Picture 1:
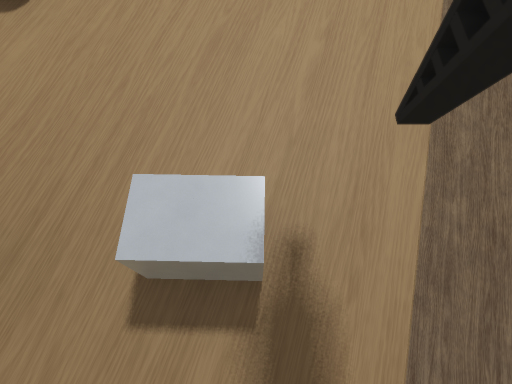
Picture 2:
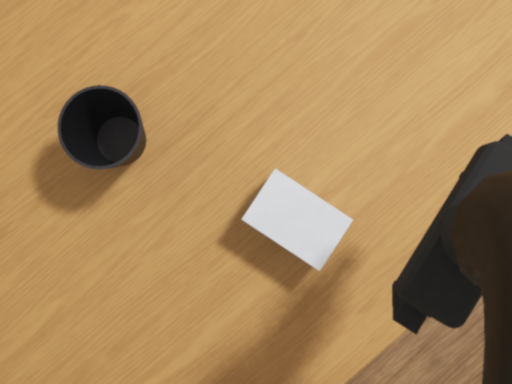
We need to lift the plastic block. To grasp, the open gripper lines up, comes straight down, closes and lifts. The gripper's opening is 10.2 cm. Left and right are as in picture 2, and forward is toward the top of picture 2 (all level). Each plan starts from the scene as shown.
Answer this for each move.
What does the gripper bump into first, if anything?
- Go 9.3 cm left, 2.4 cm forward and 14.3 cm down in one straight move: The plastic block
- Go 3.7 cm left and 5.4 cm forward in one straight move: Nothing
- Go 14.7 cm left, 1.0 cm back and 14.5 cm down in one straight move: The plastic block
